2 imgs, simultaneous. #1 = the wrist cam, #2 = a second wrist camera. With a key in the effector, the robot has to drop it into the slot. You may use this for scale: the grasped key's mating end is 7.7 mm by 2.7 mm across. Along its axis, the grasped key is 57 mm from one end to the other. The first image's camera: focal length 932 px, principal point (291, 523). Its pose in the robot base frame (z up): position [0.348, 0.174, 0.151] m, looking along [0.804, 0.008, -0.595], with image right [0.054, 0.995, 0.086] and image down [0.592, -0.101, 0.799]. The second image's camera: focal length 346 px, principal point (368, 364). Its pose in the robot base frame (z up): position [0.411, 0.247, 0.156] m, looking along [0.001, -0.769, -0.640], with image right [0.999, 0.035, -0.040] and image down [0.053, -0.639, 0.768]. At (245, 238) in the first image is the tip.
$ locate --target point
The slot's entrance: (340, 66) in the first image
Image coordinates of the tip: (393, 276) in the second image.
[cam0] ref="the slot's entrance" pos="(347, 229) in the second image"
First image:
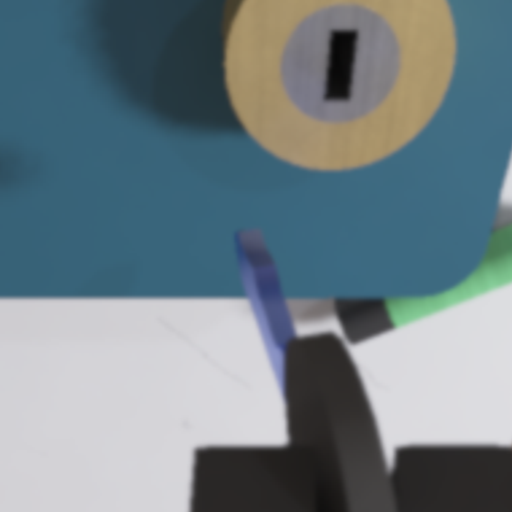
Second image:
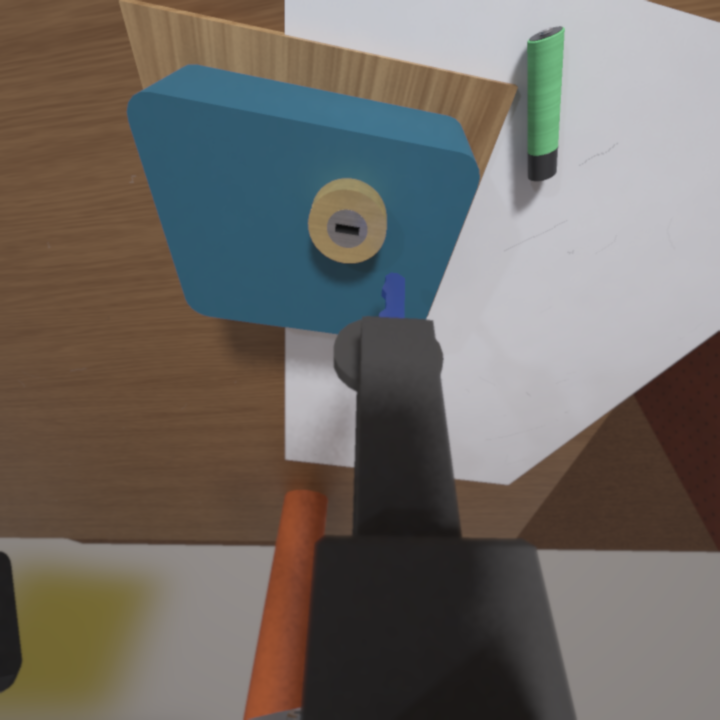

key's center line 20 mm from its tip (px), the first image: (281, 338)
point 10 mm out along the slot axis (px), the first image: (351, 113)
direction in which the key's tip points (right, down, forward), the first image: [-0.23, -0.74, 0.63]
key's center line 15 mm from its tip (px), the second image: (392, 298)
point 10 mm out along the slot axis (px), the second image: (344, 245)
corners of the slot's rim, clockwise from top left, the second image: (335, 223), (359, 227), (358, 235), (334, 231)
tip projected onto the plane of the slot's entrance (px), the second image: (393, 265)
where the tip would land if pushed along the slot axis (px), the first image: (242, 205)
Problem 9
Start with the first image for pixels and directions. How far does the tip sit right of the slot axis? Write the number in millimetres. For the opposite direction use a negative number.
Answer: -14.1
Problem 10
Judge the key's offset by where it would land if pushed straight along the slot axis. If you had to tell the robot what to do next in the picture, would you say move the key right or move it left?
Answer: I'd say move it right.
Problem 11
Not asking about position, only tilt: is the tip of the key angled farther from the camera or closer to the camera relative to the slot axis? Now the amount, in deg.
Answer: 2.5 degrees farther
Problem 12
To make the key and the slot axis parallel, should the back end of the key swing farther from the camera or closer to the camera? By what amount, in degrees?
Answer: 2.5 degrees farther
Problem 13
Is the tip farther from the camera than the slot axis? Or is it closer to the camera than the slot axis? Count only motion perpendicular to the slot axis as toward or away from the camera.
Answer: farther
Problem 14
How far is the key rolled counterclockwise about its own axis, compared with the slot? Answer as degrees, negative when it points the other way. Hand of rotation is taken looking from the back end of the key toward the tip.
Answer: 4.7
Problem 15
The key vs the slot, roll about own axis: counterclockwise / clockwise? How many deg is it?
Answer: 4.7 degrees counterclockwise
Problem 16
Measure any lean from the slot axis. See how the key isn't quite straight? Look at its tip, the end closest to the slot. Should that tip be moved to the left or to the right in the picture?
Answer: Right
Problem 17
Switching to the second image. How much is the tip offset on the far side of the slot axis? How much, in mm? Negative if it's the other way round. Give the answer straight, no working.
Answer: 12.6
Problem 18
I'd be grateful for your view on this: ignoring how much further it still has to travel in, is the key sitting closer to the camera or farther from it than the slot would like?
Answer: farther
